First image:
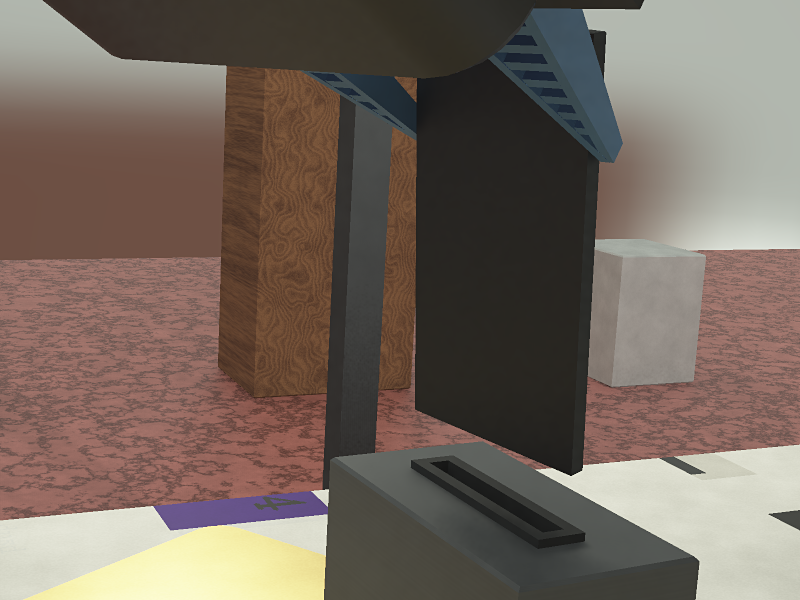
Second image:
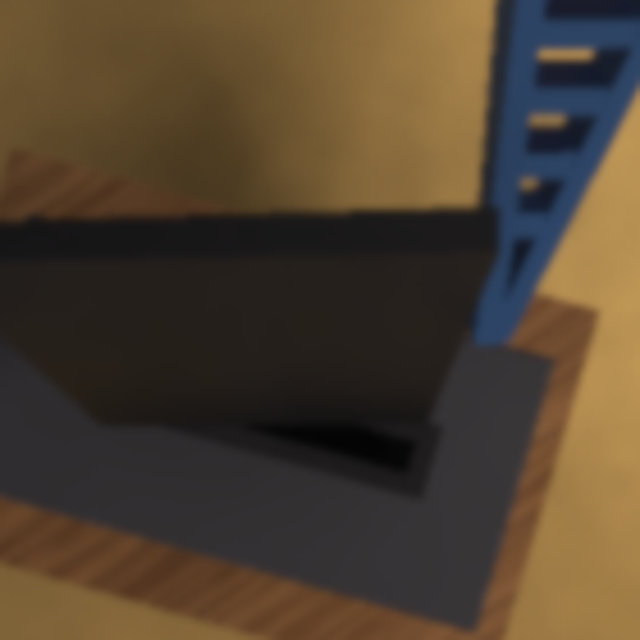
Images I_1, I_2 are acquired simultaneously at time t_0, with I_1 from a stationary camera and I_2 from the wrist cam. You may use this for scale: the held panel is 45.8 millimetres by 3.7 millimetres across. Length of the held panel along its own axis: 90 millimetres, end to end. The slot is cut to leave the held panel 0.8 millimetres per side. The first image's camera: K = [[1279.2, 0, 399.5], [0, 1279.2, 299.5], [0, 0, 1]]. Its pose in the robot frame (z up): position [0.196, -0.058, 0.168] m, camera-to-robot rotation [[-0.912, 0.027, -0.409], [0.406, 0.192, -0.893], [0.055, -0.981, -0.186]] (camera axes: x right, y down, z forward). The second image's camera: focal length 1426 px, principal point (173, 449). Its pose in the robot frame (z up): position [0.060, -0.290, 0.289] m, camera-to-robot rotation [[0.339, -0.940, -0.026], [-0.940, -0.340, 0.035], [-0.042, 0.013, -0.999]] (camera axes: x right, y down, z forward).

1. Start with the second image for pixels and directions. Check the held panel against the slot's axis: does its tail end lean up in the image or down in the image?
Up
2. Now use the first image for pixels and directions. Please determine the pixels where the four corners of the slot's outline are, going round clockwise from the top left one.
(429, 462), (448, 460), (563, 529), (542, 532)
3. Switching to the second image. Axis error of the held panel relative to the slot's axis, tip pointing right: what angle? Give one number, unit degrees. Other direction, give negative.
4
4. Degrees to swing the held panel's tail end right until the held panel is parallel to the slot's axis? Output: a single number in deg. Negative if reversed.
4
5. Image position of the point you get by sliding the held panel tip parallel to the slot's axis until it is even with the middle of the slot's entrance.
(261, 413)
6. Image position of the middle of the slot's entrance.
(259, 414)
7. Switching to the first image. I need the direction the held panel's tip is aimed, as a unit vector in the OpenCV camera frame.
[0.00, 0.94, 0.33]
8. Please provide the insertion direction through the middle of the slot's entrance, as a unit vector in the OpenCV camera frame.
[-0.05, 0.98, 0.19]
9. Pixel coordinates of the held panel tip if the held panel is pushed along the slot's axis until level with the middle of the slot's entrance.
(490, 493)
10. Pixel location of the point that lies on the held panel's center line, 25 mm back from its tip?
(497, 332)
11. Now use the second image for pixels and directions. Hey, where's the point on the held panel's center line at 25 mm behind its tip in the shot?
(252, 381)
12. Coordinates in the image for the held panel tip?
(262, 412)
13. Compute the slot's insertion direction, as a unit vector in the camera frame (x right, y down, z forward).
[0.04, -0.01, 1.00]
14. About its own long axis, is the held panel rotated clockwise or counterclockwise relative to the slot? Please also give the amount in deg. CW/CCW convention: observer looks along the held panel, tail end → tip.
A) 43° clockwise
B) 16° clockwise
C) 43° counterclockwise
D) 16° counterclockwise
D
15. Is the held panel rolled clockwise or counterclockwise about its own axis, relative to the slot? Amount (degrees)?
16° counterclockwise
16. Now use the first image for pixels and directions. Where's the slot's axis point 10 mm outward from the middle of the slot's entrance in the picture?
(495, 450)
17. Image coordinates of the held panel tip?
(494, 439)
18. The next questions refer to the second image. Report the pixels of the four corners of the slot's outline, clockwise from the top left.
(111, 355), (417, 441), (407, 474), (102, 388)
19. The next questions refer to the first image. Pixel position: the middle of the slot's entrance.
(492, 493)
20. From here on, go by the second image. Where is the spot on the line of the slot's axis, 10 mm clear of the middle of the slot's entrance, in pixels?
(260, 413)
